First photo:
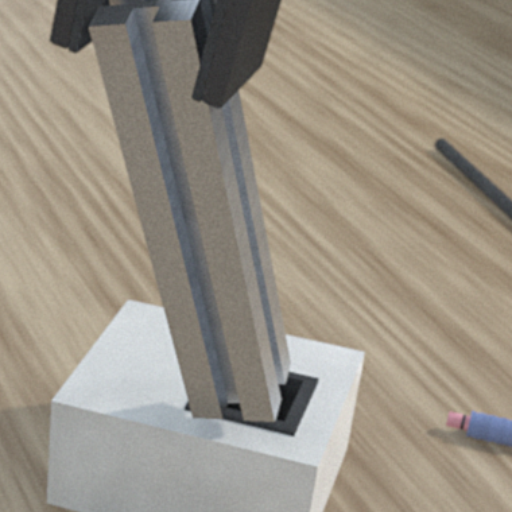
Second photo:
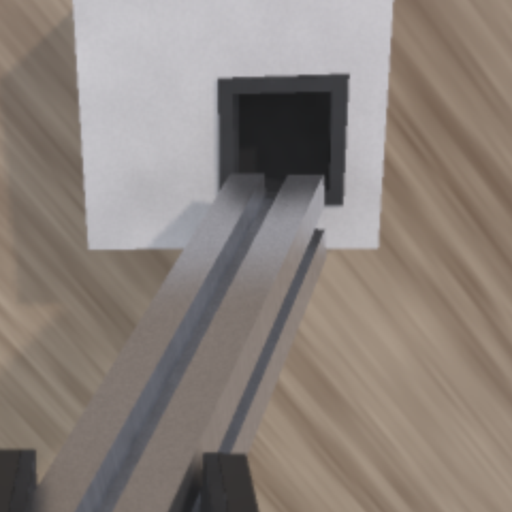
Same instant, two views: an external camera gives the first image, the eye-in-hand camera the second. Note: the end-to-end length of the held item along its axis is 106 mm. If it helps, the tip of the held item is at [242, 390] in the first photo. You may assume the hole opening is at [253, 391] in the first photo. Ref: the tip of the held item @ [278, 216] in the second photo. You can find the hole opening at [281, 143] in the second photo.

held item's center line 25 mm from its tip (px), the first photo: [224, 312]
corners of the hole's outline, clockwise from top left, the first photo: [224, 362], [304, 380], [284, 421], [201, 401]
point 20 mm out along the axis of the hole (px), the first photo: [263, 321]
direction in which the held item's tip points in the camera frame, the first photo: [0.25, 0.71, 0.66]
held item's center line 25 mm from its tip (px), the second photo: [248, 277]
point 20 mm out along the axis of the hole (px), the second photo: [278, 158]
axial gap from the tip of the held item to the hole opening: 8 mm
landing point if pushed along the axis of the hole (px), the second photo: [280, 208]
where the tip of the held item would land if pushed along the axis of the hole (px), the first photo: [238, 419]

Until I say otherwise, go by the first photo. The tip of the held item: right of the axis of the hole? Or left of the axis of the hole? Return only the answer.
left

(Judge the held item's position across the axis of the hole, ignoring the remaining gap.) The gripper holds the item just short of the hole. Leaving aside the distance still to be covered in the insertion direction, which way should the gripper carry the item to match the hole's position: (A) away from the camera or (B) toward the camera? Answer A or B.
A

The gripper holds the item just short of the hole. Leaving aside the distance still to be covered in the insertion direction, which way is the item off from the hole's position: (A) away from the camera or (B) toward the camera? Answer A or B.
B

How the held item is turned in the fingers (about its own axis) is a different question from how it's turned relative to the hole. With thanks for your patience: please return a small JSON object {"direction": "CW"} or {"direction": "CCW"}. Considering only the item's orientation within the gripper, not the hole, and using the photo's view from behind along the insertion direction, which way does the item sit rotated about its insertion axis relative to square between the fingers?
{"direction": "CCW"}

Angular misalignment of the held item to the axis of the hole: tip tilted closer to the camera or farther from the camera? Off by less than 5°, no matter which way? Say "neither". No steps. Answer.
farther

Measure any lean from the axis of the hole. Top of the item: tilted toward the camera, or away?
Toward

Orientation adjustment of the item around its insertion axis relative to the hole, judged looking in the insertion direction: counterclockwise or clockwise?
clockwise

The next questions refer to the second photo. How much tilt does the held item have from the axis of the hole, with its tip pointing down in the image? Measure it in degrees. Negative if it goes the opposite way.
-16.5

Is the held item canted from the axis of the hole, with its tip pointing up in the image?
yes
